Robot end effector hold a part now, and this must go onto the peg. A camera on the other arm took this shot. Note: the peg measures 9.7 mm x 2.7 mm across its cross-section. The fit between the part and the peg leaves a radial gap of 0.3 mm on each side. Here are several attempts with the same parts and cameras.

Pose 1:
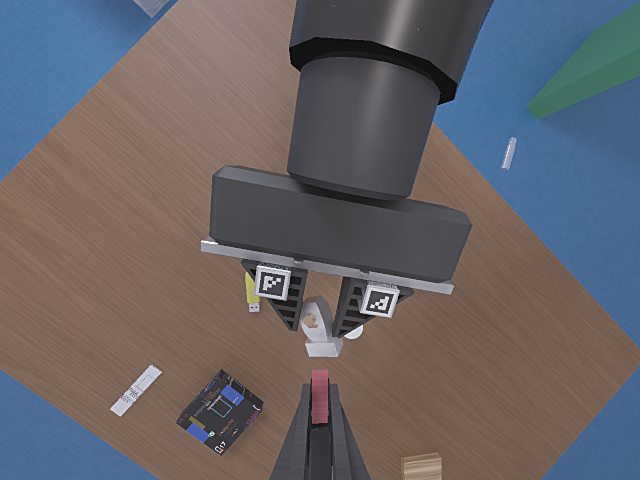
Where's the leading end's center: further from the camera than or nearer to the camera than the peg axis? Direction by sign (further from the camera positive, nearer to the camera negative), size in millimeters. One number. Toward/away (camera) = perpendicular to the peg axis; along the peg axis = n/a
+4.9
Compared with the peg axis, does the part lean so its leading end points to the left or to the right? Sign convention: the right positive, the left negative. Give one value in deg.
+16
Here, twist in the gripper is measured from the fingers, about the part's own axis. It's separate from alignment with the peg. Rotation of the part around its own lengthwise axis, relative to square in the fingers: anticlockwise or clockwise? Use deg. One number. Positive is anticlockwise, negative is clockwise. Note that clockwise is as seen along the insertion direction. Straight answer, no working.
-24
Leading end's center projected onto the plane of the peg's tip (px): [326, 365]
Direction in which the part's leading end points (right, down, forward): [0.27, 0.95, 0.15]

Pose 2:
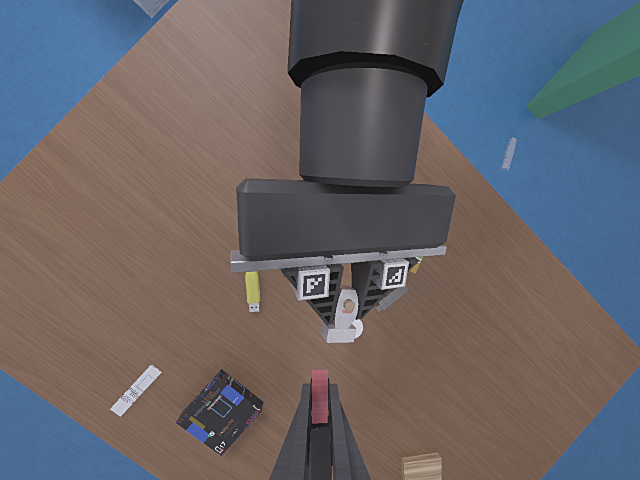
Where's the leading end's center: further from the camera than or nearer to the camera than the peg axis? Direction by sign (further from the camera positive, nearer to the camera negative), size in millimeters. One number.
+15.4
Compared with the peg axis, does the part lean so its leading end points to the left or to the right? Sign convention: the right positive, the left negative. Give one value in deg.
-9
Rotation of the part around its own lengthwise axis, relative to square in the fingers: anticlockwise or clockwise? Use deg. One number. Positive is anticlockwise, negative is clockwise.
0
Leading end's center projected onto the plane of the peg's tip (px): [336, 355]
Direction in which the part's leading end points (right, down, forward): [-0.16, 0.98, 0.09]

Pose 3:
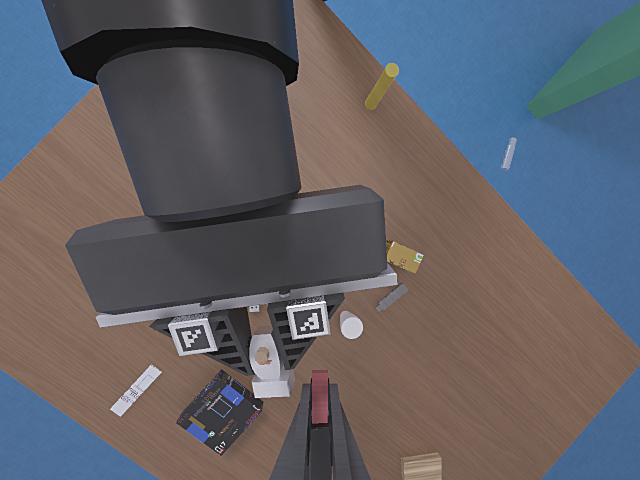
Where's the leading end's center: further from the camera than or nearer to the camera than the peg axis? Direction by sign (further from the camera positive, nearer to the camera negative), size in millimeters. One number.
-13.6
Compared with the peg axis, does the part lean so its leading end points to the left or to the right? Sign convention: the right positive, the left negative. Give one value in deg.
+8
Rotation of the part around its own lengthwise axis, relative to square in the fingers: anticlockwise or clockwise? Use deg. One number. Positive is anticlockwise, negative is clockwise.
-7
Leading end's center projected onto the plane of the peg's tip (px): [275, 391]
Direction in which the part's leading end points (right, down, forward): [0.14, 0.98, 0.17]

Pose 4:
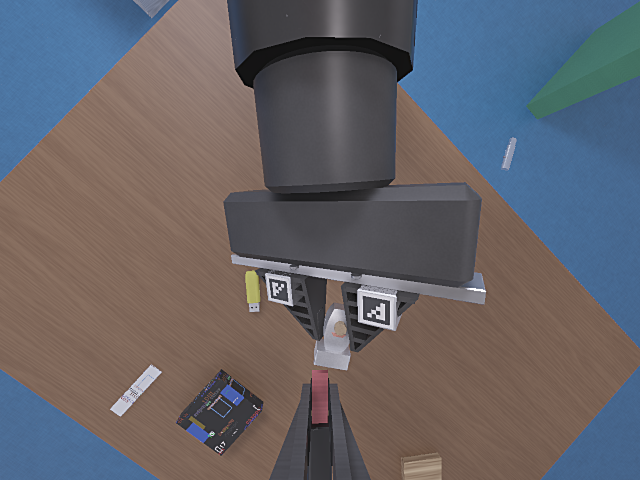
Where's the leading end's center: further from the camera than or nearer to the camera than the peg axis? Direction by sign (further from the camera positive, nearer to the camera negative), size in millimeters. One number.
-2.5
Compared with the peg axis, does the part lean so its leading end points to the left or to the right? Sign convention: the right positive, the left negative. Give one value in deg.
-11
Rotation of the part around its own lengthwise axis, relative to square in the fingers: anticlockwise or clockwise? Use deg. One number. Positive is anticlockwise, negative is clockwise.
+30
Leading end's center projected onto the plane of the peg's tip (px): [329, 374]
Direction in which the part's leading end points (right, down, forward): [-0.20, 0.97, 0.16]

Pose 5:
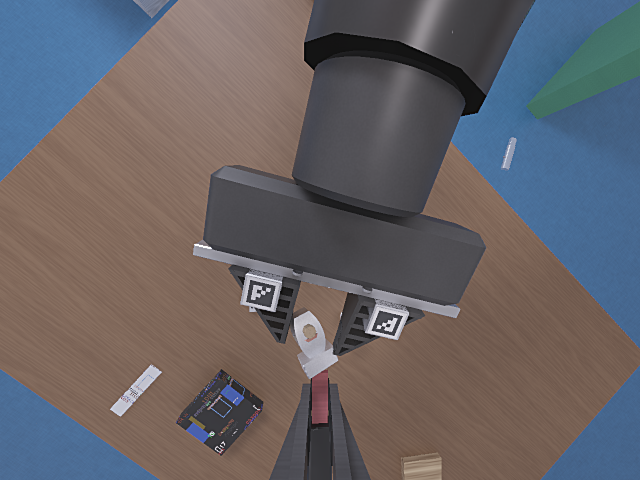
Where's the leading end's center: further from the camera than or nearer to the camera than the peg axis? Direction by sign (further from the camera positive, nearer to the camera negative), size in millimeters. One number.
-4.2
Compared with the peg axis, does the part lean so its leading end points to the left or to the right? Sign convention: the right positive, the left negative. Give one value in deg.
+21
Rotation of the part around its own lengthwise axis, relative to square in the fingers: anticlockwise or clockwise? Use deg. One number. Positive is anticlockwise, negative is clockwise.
+21
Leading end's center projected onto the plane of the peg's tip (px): [320, 376]
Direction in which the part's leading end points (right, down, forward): [0.35, 0.93, 0.15]

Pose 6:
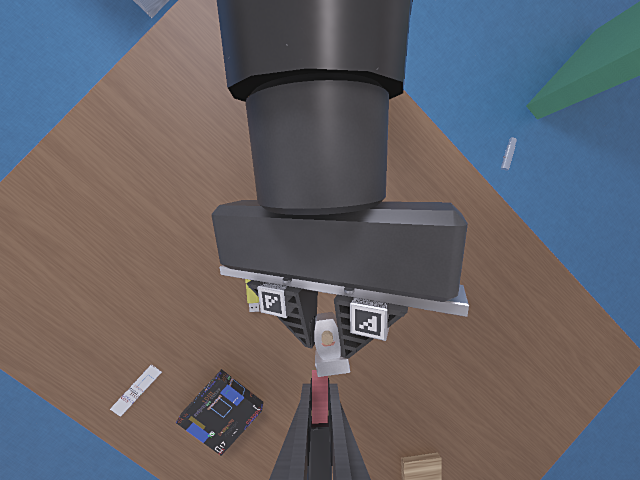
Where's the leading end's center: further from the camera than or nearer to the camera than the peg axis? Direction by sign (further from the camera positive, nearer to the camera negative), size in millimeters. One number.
+1.1
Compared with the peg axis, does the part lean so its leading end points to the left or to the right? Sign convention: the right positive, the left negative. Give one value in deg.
+9
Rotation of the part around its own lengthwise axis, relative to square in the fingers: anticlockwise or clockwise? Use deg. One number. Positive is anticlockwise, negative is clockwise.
+23
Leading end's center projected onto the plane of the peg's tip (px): [333, 370]
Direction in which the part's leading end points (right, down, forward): [0.16, 0.97, 0.18]

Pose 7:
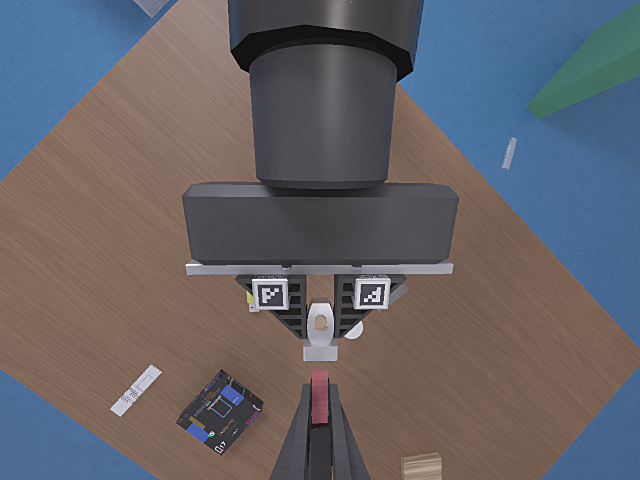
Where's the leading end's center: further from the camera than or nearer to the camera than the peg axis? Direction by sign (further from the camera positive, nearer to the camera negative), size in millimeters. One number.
0.0
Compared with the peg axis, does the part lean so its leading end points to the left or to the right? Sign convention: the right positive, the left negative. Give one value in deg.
0
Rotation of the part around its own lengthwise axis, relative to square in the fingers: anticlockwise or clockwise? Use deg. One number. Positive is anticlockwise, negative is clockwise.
0
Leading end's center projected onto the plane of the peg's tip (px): [320, 371]
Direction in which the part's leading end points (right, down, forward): [0.00, 0.99, 0.17]
